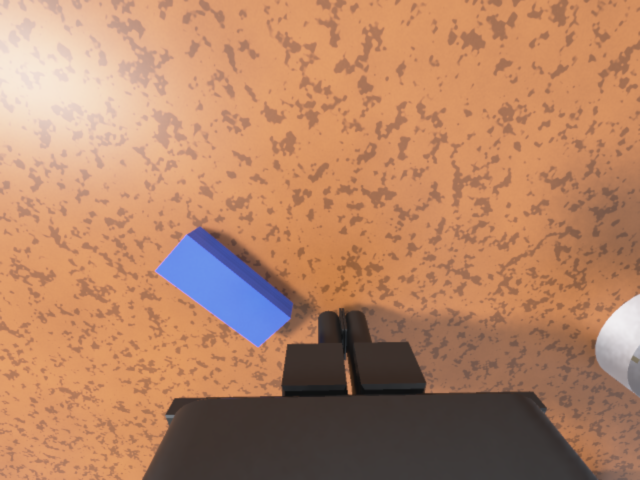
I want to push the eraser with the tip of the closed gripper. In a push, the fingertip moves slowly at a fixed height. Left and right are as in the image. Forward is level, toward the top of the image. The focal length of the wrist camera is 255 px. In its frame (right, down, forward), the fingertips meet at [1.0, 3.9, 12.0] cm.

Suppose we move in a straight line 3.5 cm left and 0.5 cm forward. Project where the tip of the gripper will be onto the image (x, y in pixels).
[264, 313]

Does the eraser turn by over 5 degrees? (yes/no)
yes
